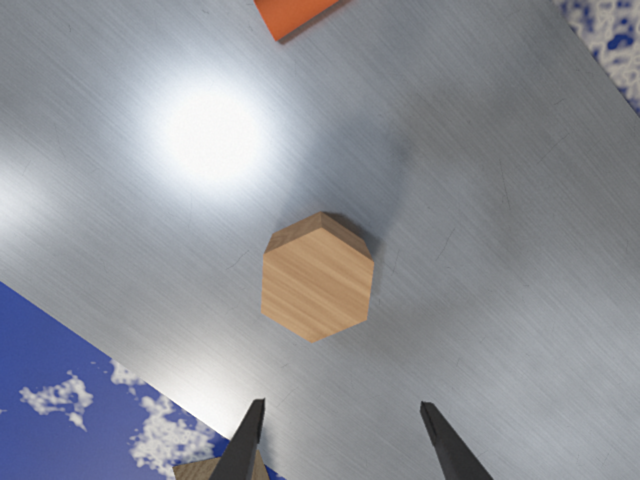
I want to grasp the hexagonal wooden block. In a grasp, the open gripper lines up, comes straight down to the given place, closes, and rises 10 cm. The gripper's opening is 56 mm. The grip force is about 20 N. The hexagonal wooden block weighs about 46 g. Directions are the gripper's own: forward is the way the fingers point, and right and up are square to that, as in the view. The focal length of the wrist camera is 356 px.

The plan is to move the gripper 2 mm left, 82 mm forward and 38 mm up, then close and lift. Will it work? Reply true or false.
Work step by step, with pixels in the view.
Open fingertips: (280, 239) and (381, 242)
Their height above the table: -3 mm
Way in: a finger hits the hexagonal wooden block at (272, 258).
Answer: false
